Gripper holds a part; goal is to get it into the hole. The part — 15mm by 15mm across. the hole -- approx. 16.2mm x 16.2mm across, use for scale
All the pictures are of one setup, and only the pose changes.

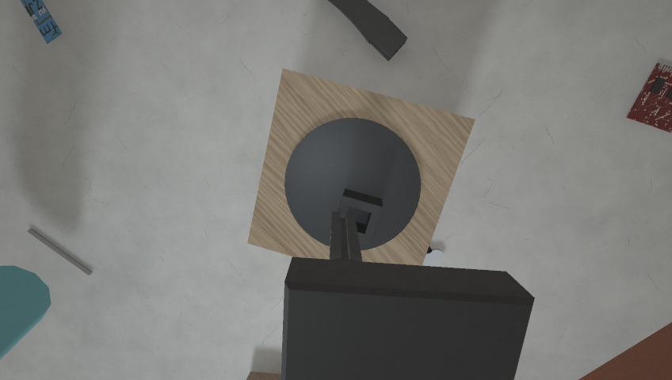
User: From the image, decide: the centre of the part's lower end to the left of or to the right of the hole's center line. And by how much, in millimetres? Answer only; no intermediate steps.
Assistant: Left, 9.5 mm

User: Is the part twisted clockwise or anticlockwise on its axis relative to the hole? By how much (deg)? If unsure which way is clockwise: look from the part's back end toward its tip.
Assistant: Anticlockwise, 10 deg

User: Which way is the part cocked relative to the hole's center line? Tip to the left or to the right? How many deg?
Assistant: Left, 6 deg
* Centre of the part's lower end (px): [342, 222]

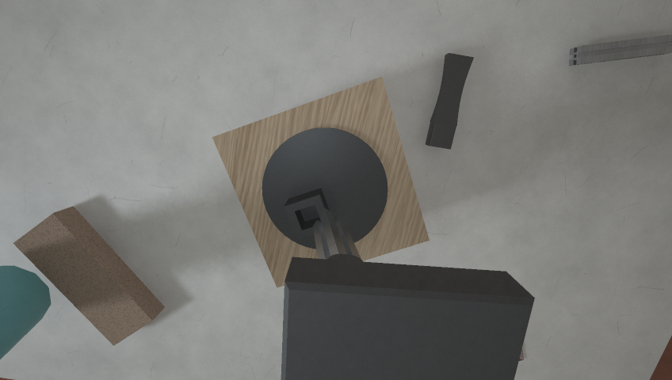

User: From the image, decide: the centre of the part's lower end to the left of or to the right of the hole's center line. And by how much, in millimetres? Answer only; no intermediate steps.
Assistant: Right, 14.5 mm

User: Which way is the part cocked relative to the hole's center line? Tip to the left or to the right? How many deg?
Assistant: Left, 7 deg
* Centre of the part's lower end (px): [328, 222]
